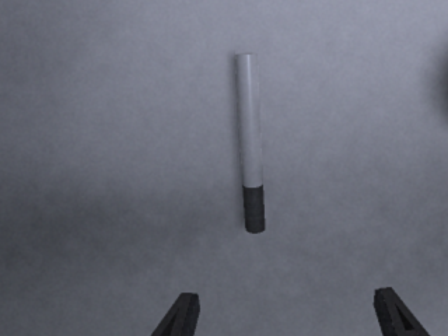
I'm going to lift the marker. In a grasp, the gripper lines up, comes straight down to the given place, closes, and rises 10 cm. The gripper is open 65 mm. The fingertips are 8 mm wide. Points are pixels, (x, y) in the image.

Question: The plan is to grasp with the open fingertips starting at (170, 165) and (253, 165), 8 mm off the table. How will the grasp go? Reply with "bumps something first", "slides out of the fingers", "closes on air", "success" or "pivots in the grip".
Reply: bumps something first
